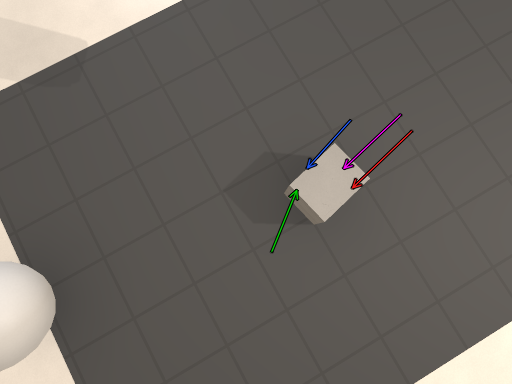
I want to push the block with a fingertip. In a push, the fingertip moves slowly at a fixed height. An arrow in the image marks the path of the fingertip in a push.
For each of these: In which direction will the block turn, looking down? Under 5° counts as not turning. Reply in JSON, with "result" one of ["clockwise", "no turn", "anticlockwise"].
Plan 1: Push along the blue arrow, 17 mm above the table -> {"result": "anticlockwise"}
